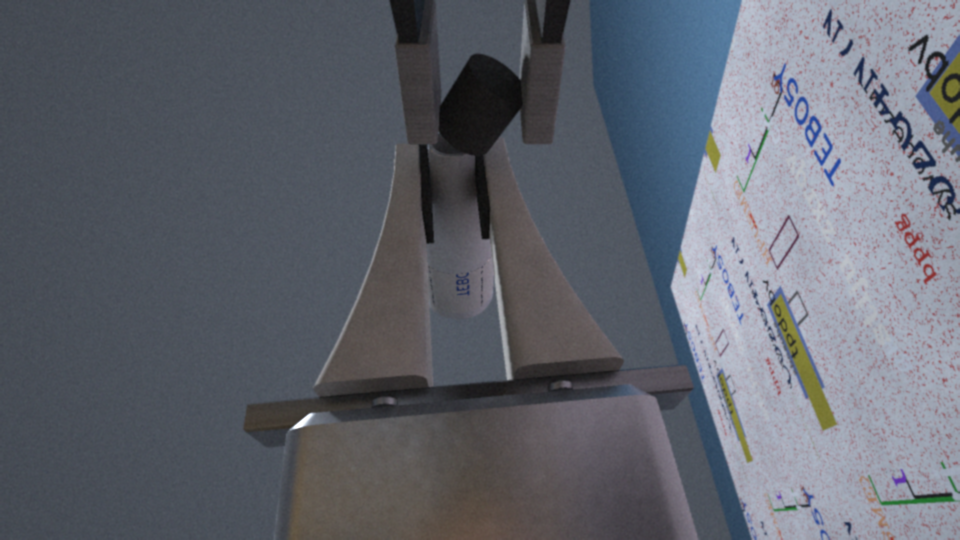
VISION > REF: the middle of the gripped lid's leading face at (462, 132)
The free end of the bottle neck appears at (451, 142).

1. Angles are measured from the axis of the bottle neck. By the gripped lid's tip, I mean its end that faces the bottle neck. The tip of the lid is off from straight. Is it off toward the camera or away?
away

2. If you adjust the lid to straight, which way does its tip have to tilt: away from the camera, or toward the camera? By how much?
Toward the camera, 2.1 degrees

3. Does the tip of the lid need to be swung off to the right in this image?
Yes.

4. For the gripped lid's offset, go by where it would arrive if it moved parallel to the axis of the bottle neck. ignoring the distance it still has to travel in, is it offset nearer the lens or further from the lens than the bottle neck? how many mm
nearer the lens, 4 mm

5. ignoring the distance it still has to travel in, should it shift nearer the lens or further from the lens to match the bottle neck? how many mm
further from the lens, 4 mm
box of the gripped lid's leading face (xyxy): [433, 109, 489, 156]
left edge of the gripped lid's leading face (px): (433, 119)
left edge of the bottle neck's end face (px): (427, 142)
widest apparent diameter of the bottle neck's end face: 47 px
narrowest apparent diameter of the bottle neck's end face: 28 px
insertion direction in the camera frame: [0.00, 0.64, 0.77]
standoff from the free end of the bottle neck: 5 mm
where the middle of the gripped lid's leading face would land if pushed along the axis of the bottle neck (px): (462, 149)
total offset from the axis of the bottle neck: 5 mm
